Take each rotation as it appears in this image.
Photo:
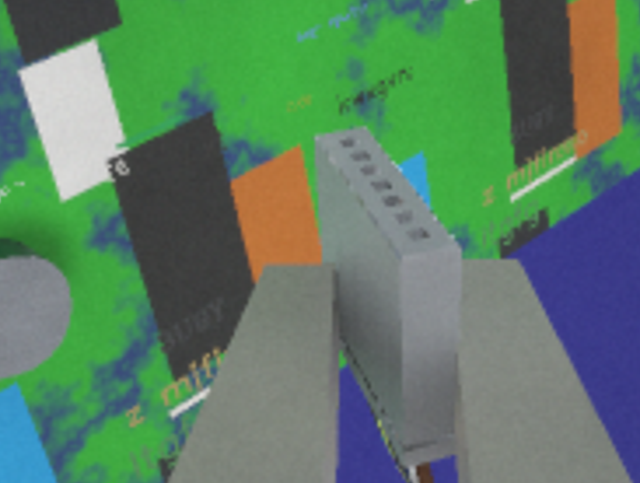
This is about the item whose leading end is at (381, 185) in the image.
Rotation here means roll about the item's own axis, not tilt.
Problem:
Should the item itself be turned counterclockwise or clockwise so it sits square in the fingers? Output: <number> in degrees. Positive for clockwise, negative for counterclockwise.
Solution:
20
